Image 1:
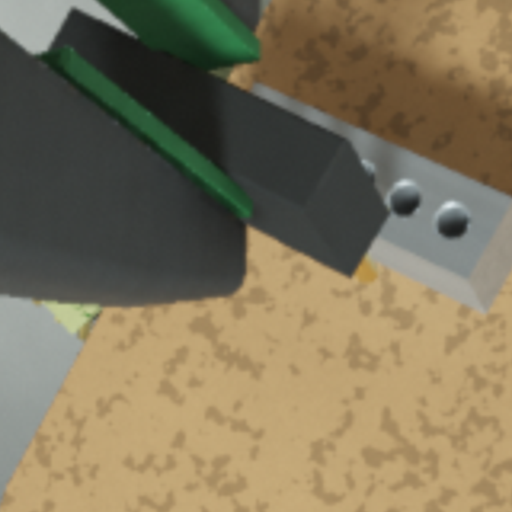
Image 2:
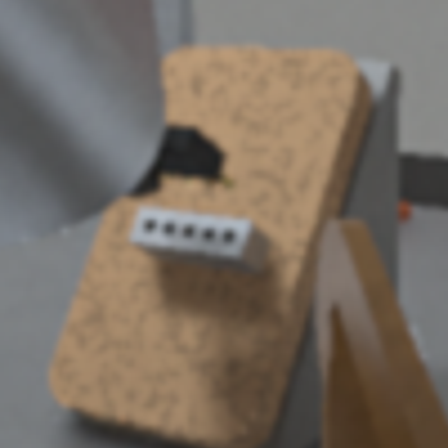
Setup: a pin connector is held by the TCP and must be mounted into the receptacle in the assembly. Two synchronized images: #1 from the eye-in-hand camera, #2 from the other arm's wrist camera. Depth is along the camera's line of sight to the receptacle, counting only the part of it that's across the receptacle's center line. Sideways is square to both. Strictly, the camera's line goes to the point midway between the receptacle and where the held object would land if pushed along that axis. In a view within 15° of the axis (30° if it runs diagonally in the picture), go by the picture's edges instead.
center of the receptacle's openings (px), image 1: (358, 177)

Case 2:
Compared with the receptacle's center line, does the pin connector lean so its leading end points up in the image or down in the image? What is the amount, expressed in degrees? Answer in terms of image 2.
0.8 deg up

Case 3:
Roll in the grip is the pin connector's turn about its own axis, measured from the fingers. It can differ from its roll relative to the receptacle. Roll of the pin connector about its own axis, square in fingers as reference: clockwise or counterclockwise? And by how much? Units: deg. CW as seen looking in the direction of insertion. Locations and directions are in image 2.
29.2 deg clockwise
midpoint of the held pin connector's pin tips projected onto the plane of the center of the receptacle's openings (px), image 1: (297, 253)
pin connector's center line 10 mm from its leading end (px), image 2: (167, 160)
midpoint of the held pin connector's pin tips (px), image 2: (190, 180)
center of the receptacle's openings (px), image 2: (188, 231)

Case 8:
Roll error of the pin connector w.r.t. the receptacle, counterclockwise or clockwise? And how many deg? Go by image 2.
1.4 deg clockwise

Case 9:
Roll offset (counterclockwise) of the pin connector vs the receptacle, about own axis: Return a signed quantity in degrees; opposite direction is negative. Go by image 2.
-1.4
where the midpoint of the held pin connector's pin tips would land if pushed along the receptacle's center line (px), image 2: (207, 195)
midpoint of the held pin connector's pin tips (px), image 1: (273, 224)
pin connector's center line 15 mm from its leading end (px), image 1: (218, 151)
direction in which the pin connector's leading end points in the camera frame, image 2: [0.53, 0.38, 0.76]
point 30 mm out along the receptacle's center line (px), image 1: (259, 18)
